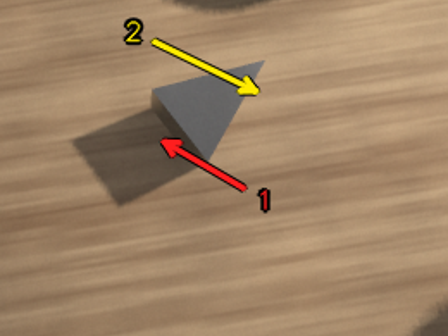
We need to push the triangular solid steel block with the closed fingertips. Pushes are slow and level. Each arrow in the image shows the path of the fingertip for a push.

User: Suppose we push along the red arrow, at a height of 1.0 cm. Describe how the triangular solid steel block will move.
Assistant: It slides, and turns clockwise by about 50° (seen from above).
